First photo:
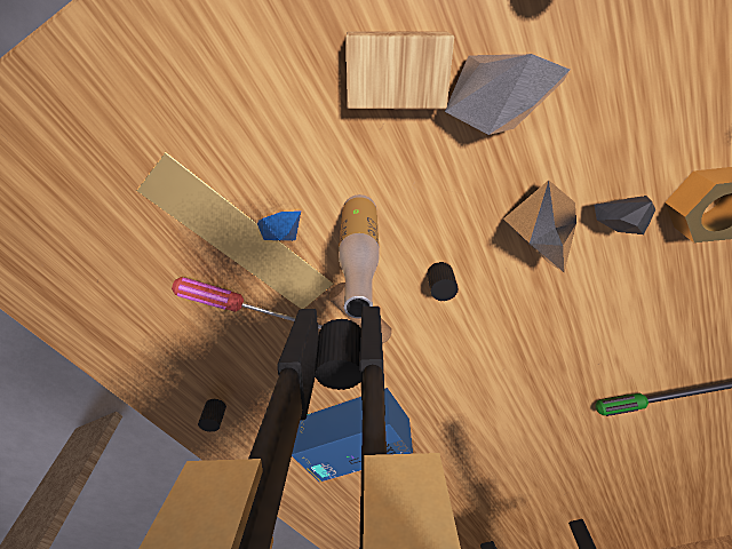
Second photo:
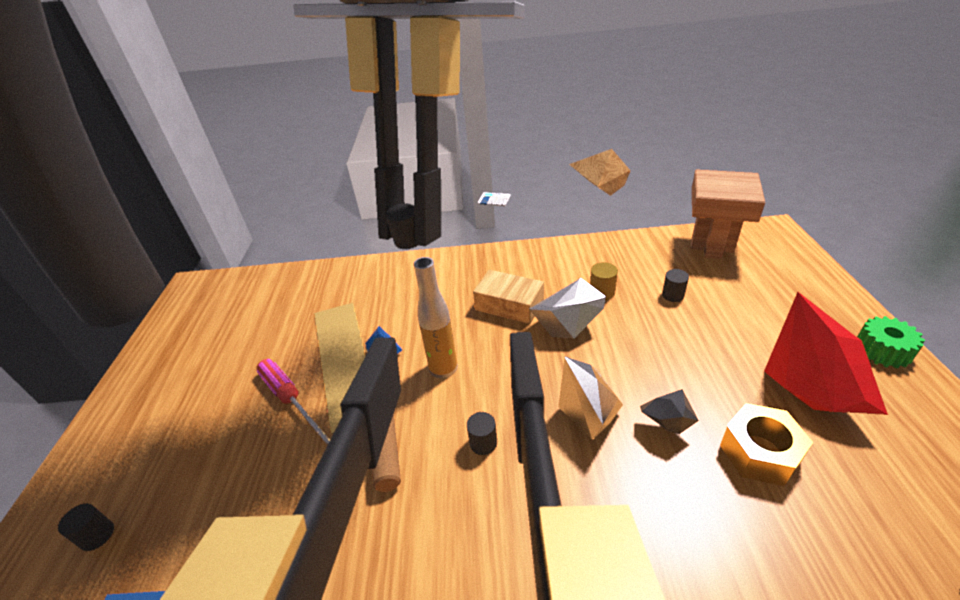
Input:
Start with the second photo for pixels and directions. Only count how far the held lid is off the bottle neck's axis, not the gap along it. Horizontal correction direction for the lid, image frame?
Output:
right

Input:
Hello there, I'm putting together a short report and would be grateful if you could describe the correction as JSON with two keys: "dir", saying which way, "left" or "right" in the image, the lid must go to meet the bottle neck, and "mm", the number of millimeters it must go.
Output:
{"dir": "right", "mm": 6}

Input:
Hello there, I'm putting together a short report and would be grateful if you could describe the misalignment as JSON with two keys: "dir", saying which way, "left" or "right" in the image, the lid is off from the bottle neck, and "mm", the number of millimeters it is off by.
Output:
{"dir": "left", "mm": 6}

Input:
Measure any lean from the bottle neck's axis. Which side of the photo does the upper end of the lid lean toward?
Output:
The left.

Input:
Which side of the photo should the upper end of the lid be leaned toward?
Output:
The right.

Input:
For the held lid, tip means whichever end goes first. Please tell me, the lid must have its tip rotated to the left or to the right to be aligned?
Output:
To the left.

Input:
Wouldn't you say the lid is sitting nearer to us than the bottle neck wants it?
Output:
No

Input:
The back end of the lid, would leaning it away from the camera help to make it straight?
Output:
Yes
